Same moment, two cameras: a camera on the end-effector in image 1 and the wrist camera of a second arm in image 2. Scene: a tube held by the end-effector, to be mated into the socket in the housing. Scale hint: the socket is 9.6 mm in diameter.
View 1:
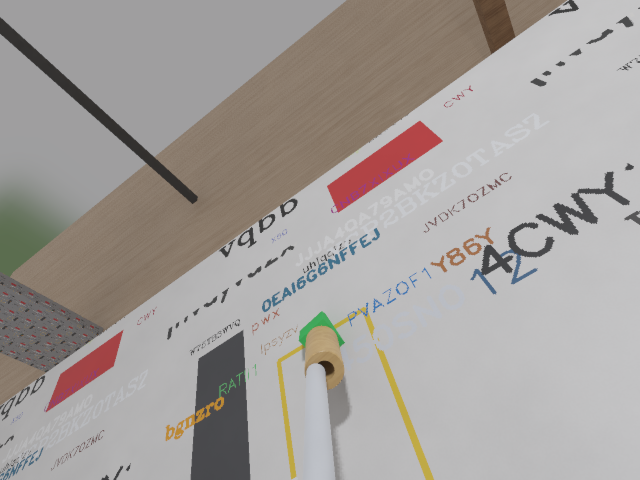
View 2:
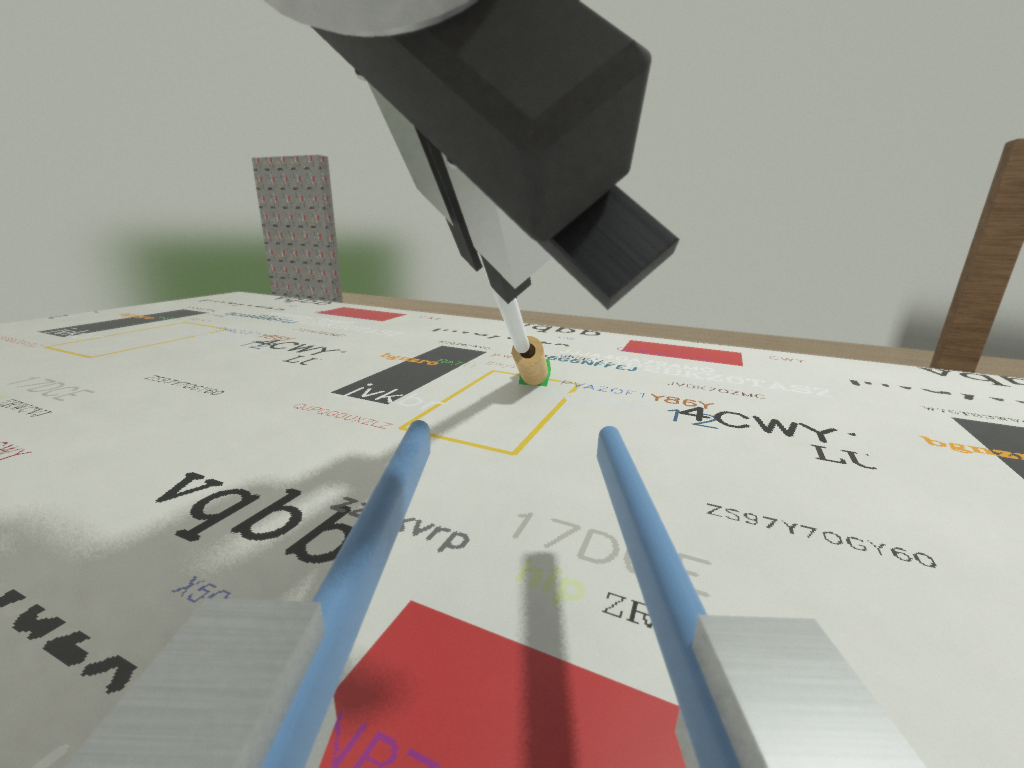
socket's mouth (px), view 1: [324, 370]
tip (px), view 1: [315, 372]
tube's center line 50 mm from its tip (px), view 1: [317, 427]
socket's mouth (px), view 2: [527, 350]
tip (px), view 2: [522, 345]
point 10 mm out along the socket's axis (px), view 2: [525, 345]
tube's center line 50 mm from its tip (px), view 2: [510, 312]
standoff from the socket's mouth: 1.2 mm
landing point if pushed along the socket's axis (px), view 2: [522, 346]
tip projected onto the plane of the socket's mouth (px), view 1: [315, 371]

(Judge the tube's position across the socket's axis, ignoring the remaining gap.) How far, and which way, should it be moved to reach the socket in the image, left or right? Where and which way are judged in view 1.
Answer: 4.1 mm right

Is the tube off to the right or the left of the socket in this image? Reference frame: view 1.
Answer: The left

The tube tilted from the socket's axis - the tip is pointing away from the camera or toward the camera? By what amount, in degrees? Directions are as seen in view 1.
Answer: 0 deg

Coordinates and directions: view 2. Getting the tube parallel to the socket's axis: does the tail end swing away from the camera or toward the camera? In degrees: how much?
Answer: 0 deg
